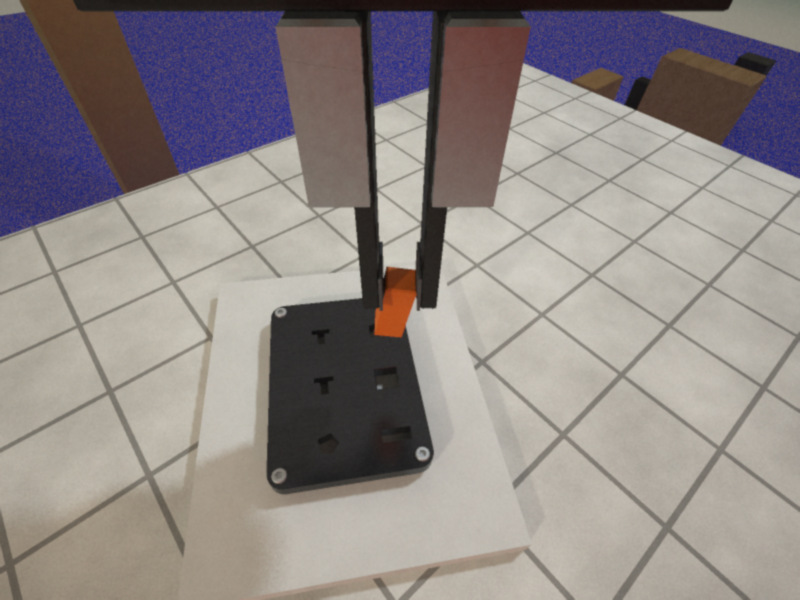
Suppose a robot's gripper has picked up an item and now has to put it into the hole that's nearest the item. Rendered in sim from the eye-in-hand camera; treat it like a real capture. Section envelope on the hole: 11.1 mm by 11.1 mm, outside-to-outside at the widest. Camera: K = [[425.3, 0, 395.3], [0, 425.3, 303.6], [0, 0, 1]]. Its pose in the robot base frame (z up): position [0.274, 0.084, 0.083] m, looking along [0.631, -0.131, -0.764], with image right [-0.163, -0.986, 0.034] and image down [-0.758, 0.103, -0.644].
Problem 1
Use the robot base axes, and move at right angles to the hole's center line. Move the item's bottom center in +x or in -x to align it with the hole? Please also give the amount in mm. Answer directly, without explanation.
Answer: 3.8 mm +x
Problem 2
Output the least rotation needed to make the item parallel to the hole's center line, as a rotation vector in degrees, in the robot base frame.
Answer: [-7, 6, 0]
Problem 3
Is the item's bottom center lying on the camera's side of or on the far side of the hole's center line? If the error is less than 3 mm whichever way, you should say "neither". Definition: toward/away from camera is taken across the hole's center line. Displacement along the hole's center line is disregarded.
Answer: camera's side
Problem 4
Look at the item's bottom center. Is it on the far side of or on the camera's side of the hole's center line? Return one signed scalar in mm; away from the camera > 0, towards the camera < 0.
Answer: -3.9
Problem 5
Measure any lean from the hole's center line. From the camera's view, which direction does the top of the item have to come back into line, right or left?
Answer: Left
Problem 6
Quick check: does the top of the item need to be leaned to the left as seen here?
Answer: Yes.
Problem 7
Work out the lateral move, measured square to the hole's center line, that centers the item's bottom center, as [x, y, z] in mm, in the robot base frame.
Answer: [3.8, -1.0, 0.0]
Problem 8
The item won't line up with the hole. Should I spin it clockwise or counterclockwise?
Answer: Spin it 9.4° counterclockwise.
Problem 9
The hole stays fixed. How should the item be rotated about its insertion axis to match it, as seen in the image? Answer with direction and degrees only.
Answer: counterclockwise 9.4 degrees
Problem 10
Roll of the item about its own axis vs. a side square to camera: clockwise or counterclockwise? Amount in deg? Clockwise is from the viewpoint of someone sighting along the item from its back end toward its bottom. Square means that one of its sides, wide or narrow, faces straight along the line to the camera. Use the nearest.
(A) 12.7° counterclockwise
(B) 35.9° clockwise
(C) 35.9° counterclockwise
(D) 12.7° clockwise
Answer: A
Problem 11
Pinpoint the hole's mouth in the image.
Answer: (386, 377)
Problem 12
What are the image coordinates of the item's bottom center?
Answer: (388, 325)
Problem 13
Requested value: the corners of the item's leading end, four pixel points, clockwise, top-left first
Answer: (376, 314), (399, 316), (399, 336), (375, 334)
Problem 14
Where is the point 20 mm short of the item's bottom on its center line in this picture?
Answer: (396, 296)
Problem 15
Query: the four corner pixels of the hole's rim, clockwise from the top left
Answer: (374, 369), (396, 366), (399, 386), (377, 389)
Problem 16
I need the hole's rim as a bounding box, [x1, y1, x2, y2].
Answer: [374, 366, 399, 389]
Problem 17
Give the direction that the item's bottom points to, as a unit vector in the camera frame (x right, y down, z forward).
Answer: [-0.17, 0.56, 0.81]
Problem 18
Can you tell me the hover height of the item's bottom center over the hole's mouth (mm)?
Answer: 48.1
